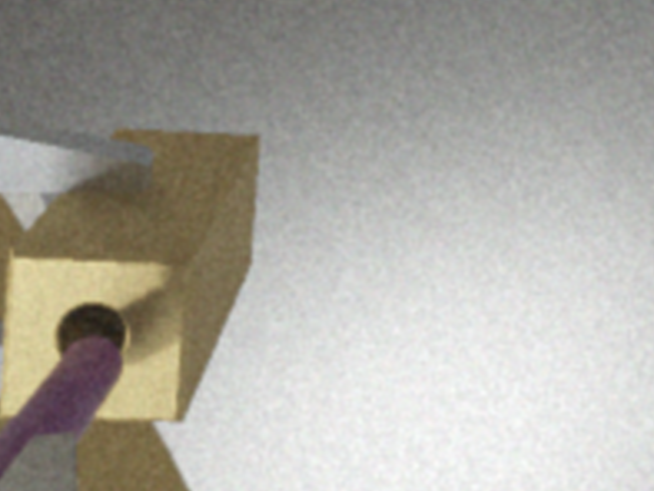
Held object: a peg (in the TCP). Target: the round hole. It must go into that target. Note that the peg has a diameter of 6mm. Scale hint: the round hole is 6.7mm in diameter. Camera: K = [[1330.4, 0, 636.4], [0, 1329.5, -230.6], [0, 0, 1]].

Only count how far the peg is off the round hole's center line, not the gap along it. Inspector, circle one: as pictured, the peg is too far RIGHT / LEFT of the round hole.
Right
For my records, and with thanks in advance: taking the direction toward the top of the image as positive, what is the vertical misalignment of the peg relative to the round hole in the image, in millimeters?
-1.0 mm
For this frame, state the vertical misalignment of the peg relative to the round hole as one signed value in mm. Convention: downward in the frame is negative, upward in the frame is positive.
-1.0 mm
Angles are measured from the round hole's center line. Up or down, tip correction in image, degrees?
Up 3°
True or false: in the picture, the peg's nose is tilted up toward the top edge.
False
